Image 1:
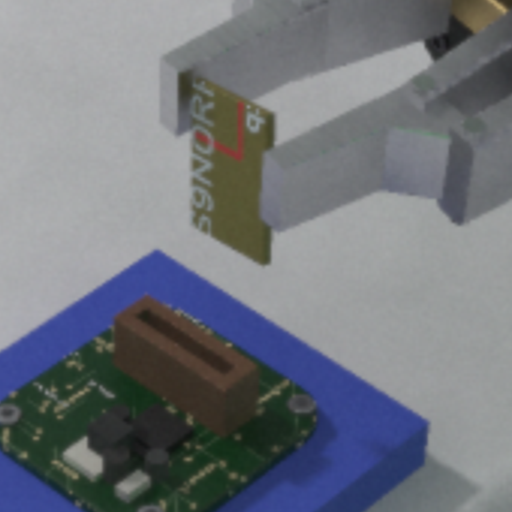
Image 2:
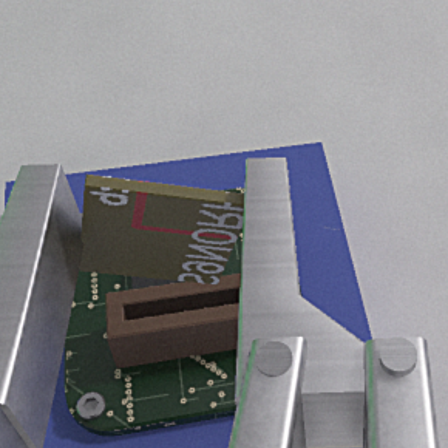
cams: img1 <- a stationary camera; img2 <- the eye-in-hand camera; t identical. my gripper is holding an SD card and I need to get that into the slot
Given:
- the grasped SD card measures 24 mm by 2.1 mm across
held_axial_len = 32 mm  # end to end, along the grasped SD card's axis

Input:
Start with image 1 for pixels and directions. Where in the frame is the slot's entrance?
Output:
[185, 340]
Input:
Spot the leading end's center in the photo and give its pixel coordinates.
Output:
[230, 244]
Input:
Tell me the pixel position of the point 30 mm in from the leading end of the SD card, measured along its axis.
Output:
[232, 104]
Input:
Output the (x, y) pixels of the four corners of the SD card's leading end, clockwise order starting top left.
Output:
[190, 225], [198, 223], [271, 264], [262, 267]
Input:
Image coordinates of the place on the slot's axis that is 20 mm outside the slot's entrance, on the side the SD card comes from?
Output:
[187, 267]
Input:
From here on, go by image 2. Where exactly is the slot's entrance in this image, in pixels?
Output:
[186, 302]
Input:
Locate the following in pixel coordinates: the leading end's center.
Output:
[150, 272]
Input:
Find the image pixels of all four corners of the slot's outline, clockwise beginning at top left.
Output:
[122, 304], [246, 285], [249, 300], [123, 320]
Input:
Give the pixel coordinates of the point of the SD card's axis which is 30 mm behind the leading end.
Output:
[168, 196]
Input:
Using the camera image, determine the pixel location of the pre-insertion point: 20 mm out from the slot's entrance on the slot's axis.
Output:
[177, 250]
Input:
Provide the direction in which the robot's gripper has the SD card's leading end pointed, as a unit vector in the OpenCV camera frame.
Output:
[-0.27, 0.48, 0.84]
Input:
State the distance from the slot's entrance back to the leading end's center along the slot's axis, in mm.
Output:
25 mm
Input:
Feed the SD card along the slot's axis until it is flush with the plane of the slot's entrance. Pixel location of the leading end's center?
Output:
[164, 337]
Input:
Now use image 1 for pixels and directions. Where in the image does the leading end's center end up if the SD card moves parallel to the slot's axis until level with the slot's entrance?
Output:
[226, 336]
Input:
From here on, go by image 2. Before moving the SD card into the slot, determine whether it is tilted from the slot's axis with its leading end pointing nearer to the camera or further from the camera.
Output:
Further
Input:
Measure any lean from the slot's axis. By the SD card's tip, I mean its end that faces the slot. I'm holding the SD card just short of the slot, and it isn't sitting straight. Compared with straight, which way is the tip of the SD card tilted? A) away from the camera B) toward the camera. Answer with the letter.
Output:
A
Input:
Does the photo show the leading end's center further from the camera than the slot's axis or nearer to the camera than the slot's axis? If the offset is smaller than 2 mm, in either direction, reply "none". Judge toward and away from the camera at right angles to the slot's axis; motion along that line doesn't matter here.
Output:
Nearer
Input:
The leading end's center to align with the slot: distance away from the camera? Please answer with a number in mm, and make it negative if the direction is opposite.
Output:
7
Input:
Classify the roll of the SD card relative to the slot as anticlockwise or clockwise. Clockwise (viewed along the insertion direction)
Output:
Clockwise
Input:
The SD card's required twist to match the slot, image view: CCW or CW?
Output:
CCW
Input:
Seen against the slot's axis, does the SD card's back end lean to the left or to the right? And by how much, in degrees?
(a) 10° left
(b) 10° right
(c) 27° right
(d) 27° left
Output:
b
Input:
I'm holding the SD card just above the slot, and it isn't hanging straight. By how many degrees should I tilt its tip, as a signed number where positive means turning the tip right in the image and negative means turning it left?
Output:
10°
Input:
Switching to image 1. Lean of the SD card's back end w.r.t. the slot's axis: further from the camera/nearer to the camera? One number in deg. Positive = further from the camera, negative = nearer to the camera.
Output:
15
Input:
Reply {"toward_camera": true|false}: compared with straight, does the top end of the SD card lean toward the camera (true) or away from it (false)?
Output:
{"toward_camera": false}
